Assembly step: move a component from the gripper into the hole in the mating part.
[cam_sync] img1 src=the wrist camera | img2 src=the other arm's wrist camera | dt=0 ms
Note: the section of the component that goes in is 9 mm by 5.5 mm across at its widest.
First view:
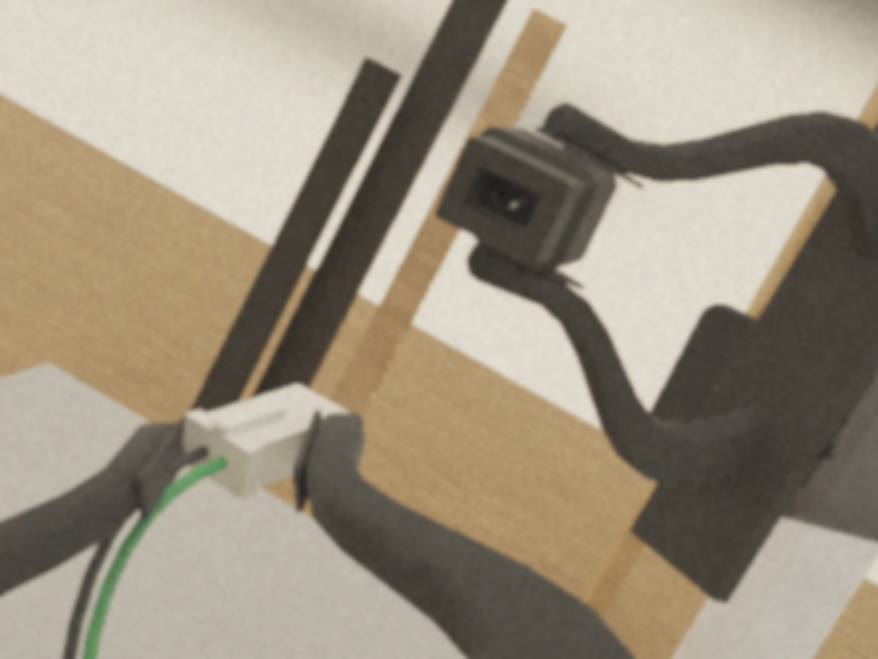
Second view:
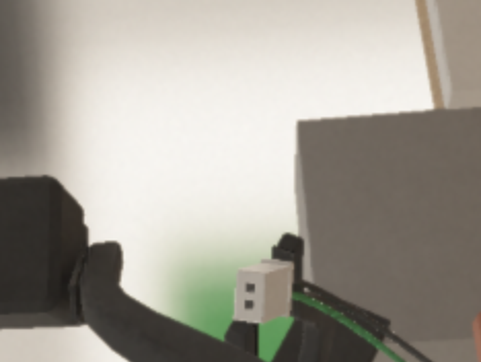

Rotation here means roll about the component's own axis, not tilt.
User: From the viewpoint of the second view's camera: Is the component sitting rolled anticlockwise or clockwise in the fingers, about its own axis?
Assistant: anticlockwise
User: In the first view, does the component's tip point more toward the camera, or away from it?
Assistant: away
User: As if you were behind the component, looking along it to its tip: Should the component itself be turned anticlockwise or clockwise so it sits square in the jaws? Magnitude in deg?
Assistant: anticlockwise, 16 degrees
